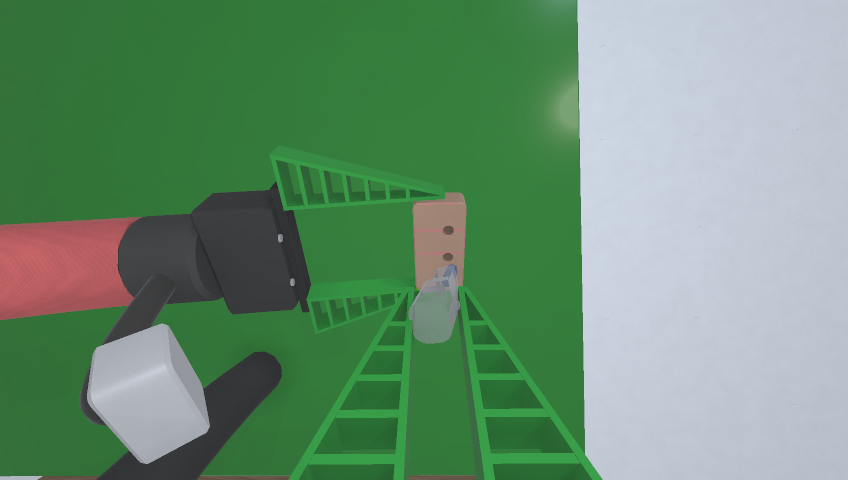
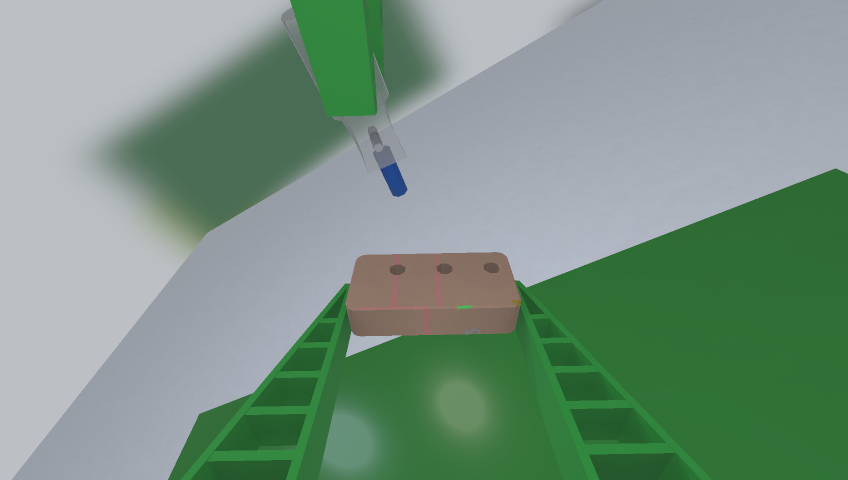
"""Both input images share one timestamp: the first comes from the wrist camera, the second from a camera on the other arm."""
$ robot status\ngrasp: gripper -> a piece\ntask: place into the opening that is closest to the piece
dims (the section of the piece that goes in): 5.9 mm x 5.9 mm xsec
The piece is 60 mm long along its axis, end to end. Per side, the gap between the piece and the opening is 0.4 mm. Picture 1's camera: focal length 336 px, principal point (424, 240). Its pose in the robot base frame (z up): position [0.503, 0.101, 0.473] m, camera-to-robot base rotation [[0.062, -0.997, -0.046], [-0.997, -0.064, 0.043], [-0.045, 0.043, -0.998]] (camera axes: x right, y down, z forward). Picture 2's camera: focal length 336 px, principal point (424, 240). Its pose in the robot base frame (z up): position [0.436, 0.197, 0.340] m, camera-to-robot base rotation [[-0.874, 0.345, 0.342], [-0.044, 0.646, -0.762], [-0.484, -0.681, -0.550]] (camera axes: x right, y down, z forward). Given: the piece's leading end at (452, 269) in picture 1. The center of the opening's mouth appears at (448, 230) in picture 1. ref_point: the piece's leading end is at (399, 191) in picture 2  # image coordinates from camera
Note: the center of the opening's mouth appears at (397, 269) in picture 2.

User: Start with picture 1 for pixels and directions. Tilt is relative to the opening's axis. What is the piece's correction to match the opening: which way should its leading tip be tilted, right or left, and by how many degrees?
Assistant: Left, 10 degrees
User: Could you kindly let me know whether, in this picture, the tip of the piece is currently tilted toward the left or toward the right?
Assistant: The tip is tilted toward the right.
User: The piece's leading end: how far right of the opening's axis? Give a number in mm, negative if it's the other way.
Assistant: -0.4
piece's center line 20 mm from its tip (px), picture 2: (379, 145)
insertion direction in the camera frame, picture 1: [0.01, -0.51, 0.86]
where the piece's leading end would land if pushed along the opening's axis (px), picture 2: (405, 269)
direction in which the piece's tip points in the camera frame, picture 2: [0.28, 0.63, 0.73]
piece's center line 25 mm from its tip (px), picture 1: (444, 286)
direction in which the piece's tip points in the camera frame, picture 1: [0.22, -0.25, 0.94]
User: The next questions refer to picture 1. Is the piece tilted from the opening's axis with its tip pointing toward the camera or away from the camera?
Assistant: away
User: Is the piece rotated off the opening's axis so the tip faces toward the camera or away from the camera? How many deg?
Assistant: 17° away
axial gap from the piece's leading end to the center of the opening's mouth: 37.9 mm
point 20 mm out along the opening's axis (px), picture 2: (394, 231)
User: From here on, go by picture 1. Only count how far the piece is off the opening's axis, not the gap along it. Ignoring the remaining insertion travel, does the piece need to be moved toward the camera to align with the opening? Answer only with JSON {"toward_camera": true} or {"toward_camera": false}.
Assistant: {"toward_camera": true}
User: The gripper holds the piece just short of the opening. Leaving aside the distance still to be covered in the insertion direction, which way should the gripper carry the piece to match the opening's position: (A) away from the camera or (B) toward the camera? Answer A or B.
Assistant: B
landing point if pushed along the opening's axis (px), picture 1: (448, 235)
